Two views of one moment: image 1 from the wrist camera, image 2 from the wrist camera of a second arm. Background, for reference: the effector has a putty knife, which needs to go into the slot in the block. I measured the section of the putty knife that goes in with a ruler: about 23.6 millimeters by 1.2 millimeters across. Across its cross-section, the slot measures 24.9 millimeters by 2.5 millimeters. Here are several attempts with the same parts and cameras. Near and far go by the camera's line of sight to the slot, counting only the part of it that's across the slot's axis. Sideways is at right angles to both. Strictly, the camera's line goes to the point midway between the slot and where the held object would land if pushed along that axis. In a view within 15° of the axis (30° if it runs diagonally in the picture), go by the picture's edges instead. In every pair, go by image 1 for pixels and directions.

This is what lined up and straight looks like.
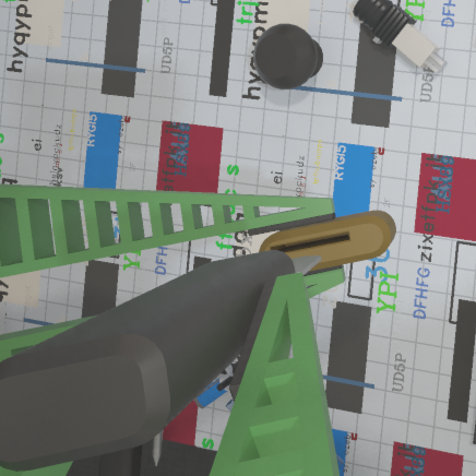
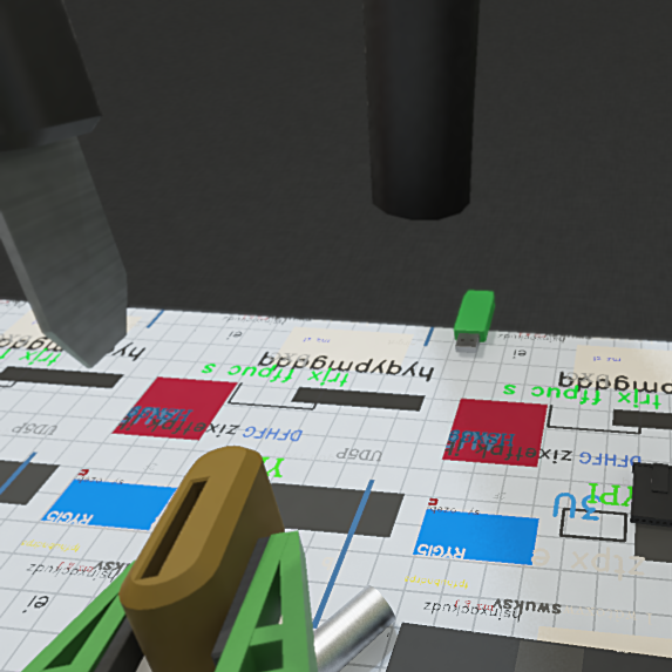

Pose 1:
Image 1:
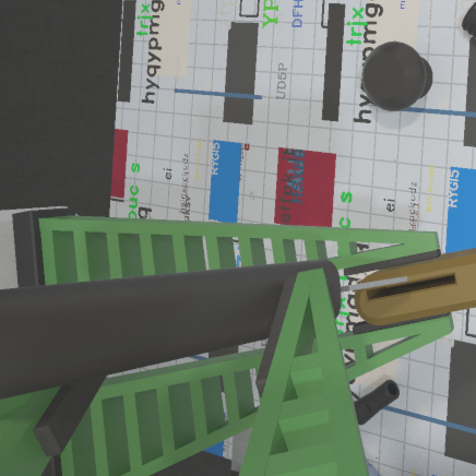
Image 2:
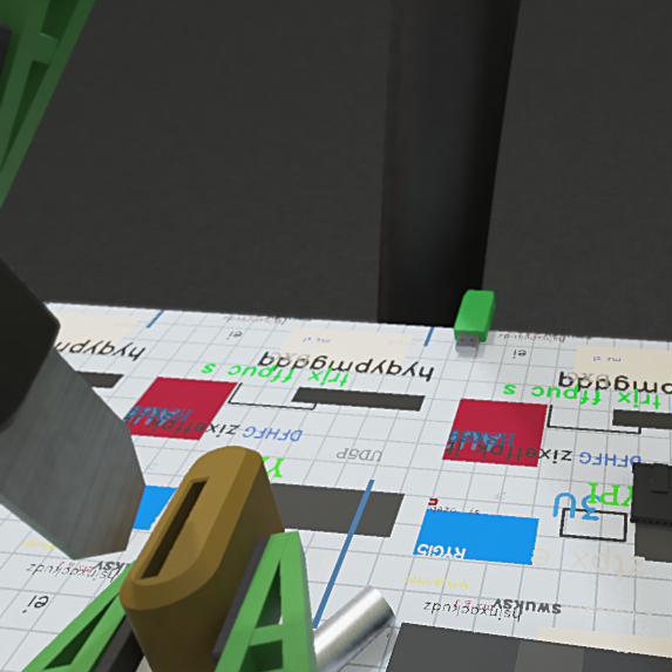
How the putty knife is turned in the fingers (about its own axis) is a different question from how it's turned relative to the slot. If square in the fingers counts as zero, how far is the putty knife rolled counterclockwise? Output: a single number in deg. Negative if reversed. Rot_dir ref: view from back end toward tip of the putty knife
-3.1
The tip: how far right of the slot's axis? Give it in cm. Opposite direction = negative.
-0.5
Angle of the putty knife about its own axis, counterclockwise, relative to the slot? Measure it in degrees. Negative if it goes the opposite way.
-0.9
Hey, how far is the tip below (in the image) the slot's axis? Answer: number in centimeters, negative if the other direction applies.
-0.2

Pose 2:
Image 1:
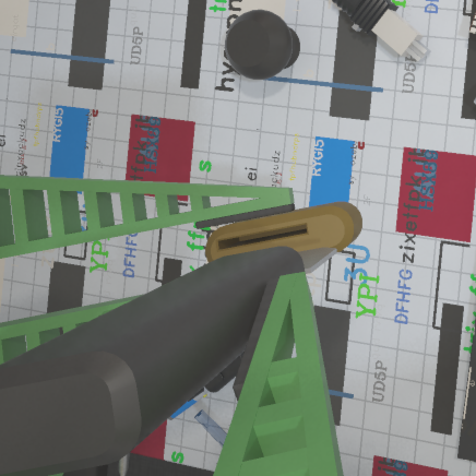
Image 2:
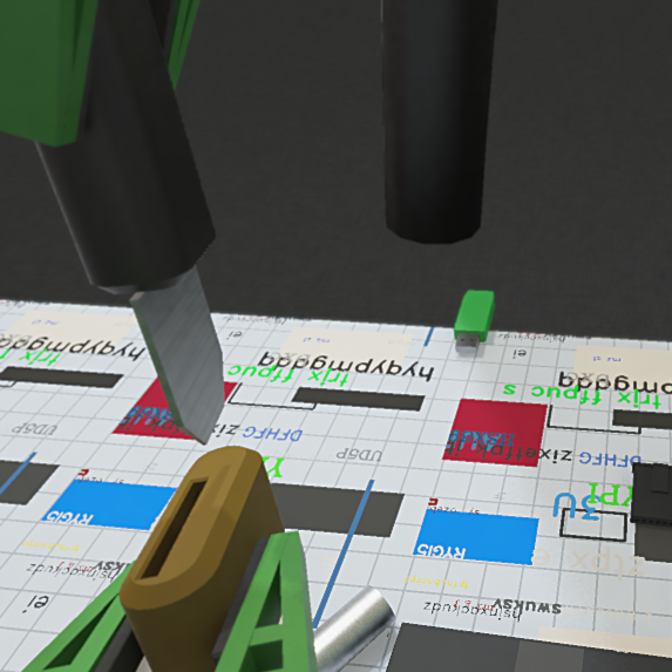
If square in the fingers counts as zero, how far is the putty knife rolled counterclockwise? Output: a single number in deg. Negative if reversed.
0.1
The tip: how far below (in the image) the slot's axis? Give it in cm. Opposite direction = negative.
0.9
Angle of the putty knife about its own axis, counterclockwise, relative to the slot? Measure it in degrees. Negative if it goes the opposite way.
0.0
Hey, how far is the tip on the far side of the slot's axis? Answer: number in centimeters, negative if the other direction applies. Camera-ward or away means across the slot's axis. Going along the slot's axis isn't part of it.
-1.1

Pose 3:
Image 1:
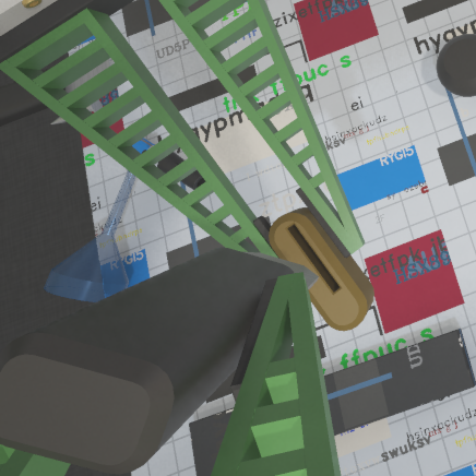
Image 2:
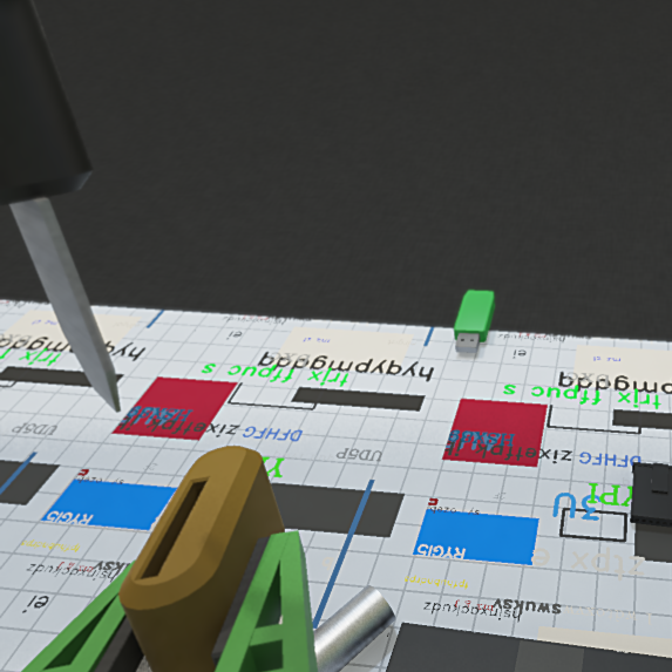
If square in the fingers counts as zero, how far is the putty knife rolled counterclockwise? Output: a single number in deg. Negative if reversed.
-27.7
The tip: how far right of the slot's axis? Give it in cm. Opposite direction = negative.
-0.3
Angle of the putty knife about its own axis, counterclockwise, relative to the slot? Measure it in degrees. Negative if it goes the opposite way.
36.1
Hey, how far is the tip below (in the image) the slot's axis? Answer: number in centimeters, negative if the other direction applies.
-0.4

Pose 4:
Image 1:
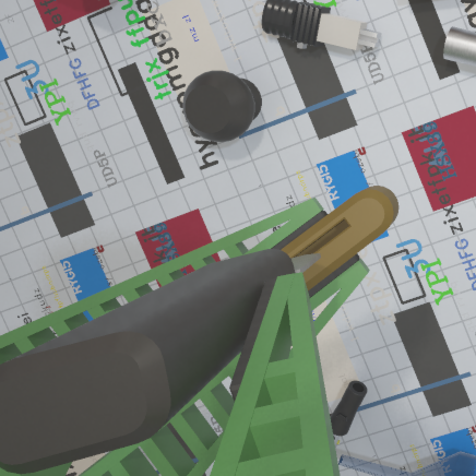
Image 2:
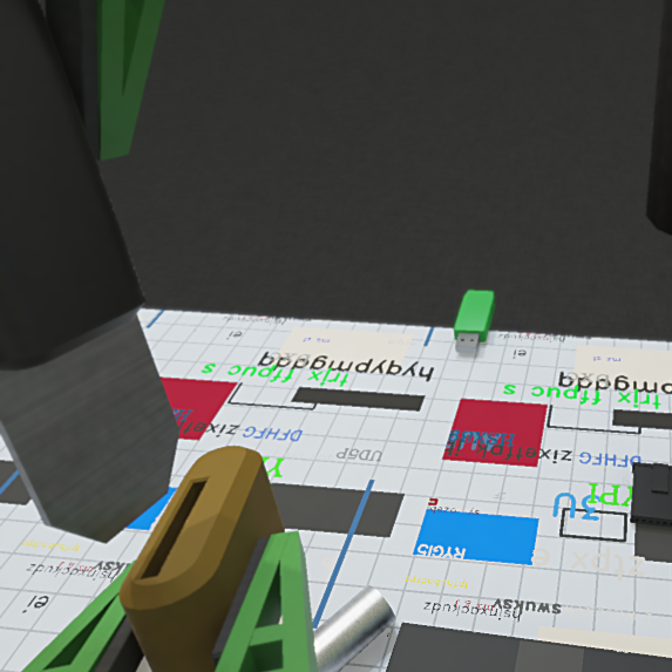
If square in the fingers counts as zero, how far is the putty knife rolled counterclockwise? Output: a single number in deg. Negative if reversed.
3.2
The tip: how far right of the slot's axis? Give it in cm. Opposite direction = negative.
-0.6
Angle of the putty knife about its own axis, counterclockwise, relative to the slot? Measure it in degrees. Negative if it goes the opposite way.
-23.9
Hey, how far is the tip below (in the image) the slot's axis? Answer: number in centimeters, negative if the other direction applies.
0.2

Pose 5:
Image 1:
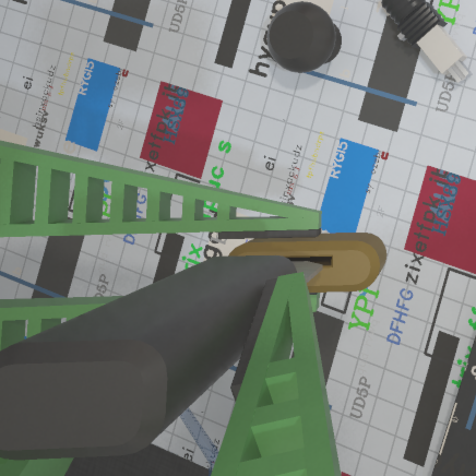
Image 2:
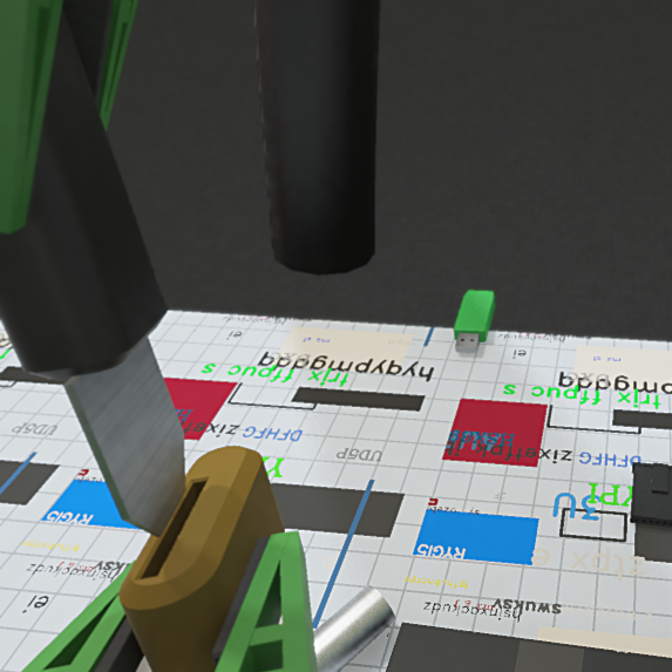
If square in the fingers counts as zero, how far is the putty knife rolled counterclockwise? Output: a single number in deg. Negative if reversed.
-10.1
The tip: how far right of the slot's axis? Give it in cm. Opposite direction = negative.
0.0
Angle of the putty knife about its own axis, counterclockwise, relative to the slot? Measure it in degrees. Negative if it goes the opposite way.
0.0
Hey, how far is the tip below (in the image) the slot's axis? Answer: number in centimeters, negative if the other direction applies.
0.0
